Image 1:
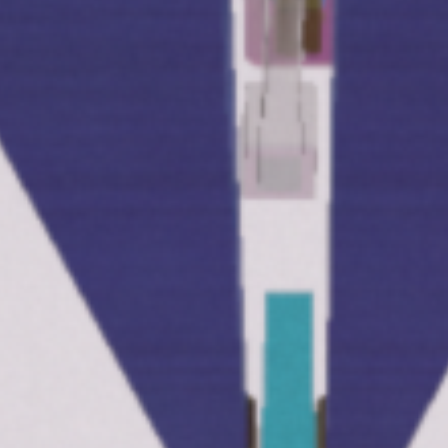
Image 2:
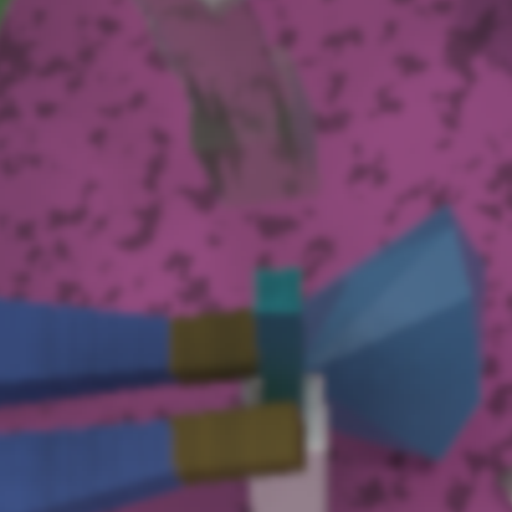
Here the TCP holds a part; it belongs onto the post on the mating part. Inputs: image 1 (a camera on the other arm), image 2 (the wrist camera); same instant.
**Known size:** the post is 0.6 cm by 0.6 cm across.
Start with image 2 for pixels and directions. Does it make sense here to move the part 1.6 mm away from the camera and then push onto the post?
No. That move goes the wrong way. Swing the part's back end 10° right, pivoting on its leading end. Move the part 1.6 mm toward the camera. Then slide it straight on.
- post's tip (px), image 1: [289, 310]
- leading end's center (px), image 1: [279, 174]
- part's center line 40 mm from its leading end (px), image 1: [283, 11]
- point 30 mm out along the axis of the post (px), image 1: [290, 184]
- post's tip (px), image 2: [277, 290]
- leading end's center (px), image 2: [269, 159]
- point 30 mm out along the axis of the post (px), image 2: [271, 183]
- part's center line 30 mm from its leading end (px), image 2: [203, 24]
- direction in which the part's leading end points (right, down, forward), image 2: [0.27, 0.54, 0.80]
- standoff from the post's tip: 32.6 mm
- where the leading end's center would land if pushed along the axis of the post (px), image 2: [276, 277]
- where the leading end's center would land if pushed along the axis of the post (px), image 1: [276, 310]

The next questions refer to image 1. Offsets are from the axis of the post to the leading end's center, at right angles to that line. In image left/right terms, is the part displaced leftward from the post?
Yes

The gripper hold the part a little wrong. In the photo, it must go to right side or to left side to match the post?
Right side
